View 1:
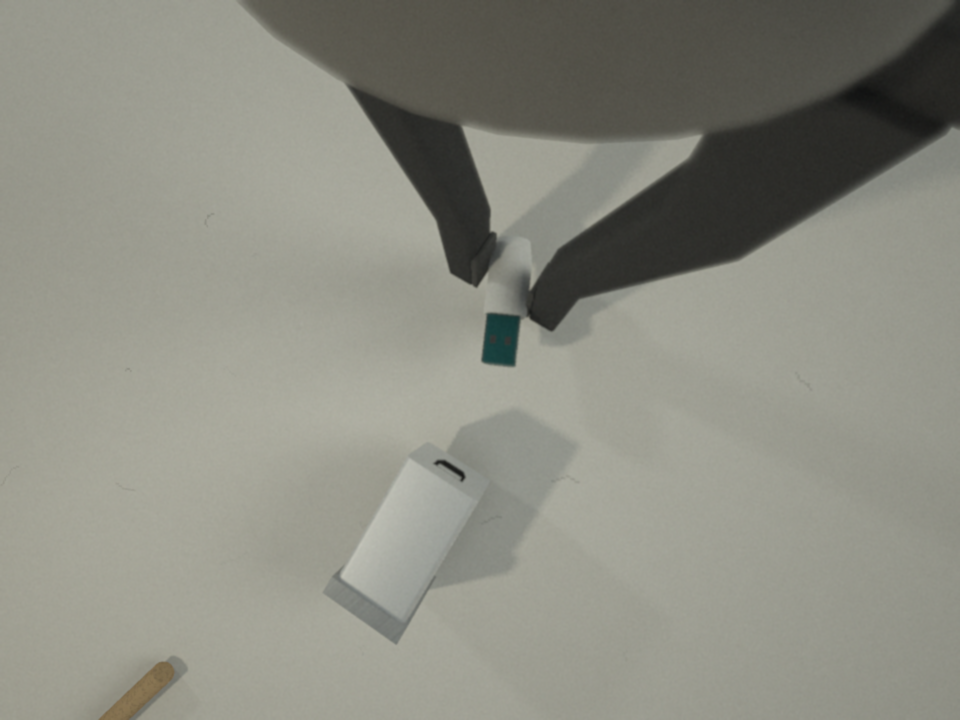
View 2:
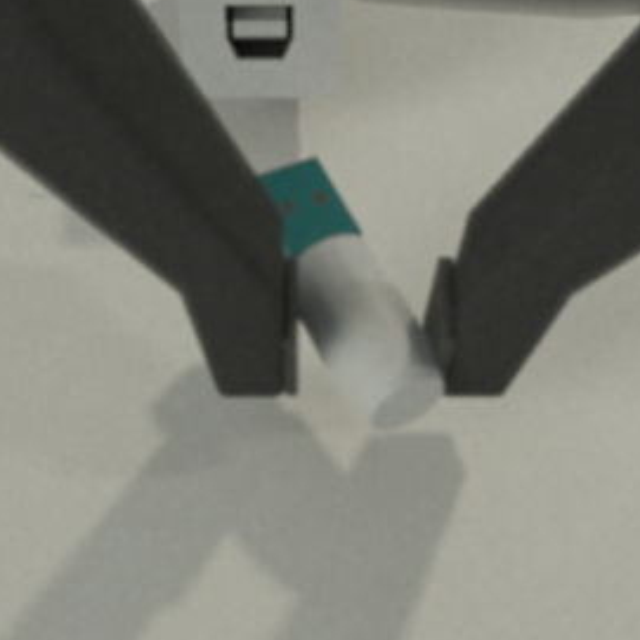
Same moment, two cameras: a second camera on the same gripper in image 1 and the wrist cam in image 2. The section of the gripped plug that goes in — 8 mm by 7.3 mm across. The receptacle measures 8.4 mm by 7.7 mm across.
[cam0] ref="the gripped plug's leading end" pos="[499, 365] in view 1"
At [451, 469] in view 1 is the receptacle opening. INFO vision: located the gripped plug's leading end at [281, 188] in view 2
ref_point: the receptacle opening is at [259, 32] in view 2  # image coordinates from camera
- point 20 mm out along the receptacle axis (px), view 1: [491, 400]
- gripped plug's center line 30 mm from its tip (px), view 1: [513, 244]
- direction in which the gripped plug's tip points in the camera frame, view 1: [-0.12, 0.99, -0.08]
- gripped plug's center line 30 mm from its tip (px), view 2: [403, 399]
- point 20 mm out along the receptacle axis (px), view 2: [257, 139]
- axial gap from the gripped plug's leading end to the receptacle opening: 28 mm
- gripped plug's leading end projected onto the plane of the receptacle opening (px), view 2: [282, 33]
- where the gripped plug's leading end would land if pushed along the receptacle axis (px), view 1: [441, 462]
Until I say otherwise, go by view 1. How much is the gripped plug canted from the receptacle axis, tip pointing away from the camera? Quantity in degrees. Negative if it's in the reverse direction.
-10
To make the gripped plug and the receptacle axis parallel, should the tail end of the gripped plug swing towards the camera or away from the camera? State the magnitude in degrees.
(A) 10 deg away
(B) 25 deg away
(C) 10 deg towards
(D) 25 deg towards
C
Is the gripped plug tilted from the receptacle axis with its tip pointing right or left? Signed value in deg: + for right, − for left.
24
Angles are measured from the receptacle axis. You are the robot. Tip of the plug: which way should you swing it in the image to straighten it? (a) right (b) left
b
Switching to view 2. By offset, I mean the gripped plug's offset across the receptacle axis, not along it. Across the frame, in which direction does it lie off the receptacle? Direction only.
right
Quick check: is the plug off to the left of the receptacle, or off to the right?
It's off to the right.
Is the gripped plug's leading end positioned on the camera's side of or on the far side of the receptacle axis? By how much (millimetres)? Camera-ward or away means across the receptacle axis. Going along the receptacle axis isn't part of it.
0 mm
